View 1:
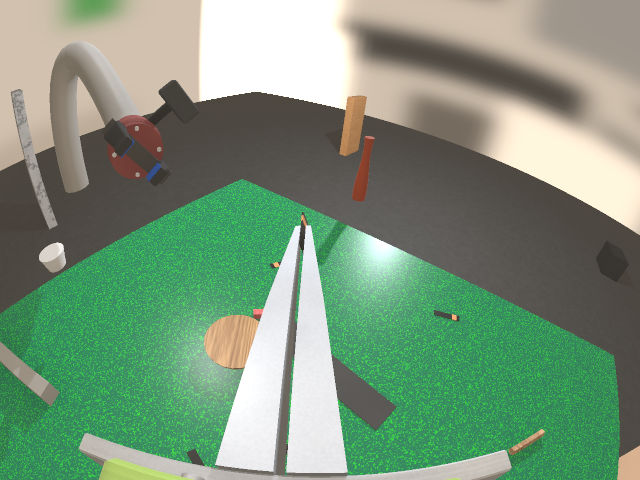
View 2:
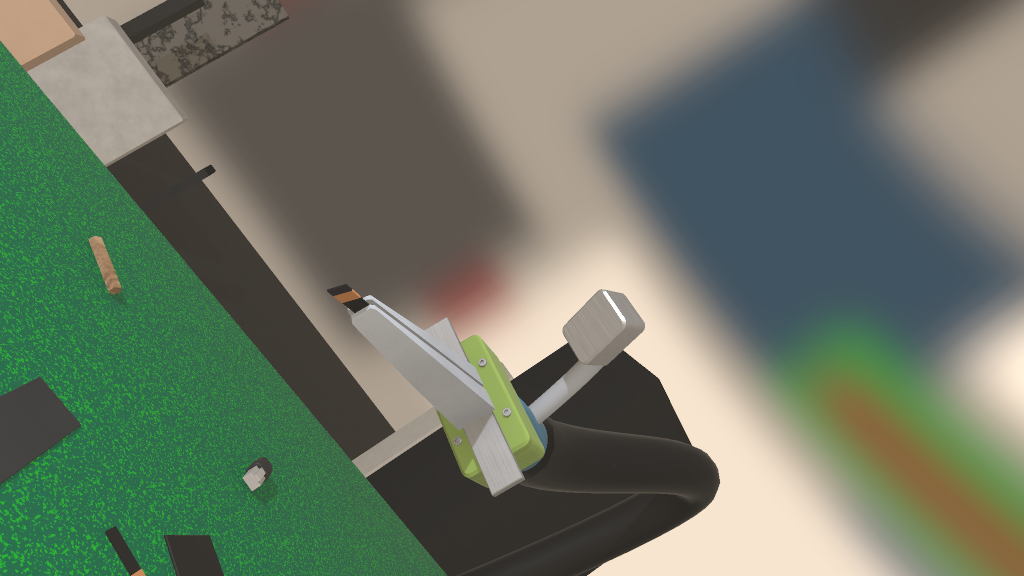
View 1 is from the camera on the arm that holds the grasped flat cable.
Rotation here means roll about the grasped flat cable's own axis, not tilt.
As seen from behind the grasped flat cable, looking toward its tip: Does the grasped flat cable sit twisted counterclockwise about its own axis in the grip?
Yes
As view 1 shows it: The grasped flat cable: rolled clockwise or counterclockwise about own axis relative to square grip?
Counterclockwise
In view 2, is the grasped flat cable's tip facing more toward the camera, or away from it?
Toward
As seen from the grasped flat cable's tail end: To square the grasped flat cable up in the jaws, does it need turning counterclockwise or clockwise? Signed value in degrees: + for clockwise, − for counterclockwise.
18
